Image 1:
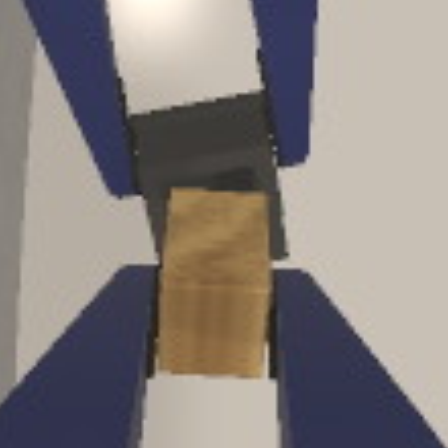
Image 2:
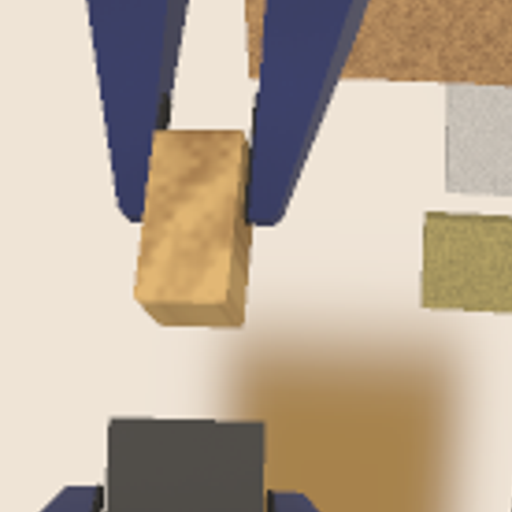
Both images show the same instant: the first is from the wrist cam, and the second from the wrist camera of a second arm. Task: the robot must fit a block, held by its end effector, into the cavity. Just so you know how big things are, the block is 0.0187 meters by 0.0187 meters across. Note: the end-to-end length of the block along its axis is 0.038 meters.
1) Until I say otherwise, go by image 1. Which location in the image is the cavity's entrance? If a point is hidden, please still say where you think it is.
(214, 214)

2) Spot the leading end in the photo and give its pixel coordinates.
(215, 231)

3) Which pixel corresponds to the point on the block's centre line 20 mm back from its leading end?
(214, 281)

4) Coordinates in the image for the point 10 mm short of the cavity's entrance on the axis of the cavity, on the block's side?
(218, 236)

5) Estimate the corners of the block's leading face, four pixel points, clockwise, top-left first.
(174, 190), (261, 195), (254, 271), (170, 266)

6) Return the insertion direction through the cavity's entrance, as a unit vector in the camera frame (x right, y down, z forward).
[-0.09, -0.54, 0.84]

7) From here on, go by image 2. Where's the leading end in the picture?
(189, 315)

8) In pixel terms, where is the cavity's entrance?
(186, 434)

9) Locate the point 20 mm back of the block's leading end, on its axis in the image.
(199, 224)

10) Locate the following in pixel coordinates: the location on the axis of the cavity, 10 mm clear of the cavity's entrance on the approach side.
(188, 387)

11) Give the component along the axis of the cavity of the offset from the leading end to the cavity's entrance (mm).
22.9

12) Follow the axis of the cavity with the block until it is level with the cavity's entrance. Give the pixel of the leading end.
(186, 425)

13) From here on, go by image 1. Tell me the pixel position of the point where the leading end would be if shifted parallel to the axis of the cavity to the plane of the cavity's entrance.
(208, 180)

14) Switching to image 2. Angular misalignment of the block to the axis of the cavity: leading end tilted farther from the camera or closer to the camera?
Farther

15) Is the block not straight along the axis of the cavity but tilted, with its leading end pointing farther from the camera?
Yes

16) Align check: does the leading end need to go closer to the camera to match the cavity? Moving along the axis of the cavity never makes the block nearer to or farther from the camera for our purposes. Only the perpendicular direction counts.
No

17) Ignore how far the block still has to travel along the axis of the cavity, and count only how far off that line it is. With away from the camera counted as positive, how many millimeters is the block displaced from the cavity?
-8.9 mm

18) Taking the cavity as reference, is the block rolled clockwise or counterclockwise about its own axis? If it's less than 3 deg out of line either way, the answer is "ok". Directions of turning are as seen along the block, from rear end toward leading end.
Clockwise

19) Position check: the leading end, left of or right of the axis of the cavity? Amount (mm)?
0.1 mm left

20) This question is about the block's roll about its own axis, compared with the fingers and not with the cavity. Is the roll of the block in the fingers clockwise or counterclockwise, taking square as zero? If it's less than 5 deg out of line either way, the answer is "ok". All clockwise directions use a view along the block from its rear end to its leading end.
ok

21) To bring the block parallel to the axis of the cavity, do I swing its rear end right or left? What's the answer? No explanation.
Left

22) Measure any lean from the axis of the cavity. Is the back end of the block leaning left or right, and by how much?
Right, 4°
